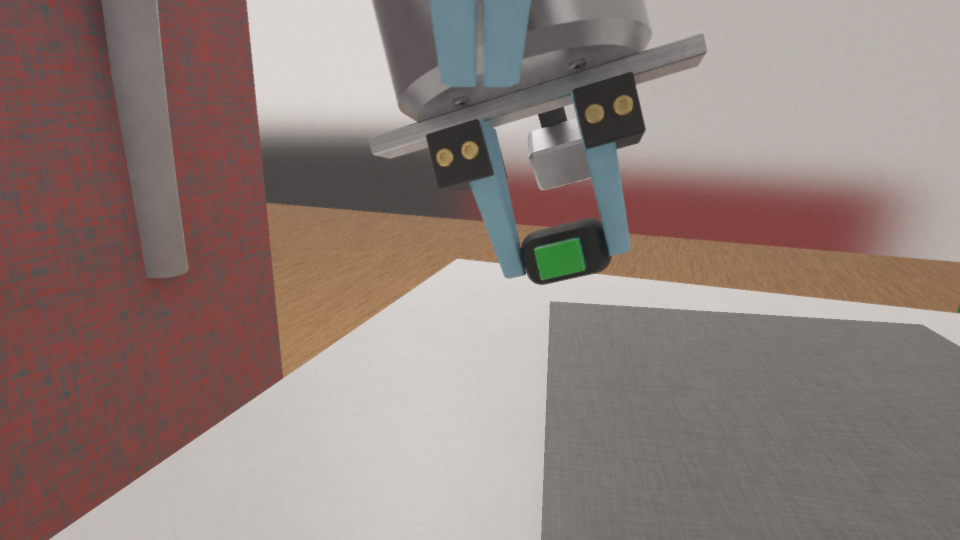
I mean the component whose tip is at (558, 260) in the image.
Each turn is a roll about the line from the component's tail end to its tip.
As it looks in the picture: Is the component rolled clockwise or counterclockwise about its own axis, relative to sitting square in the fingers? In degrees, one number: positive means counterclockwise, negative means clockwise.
0
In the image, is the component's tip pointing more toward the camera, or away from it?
Toward
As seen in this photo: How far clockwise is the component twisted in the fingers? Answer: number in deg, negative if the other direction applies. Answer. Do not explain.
0
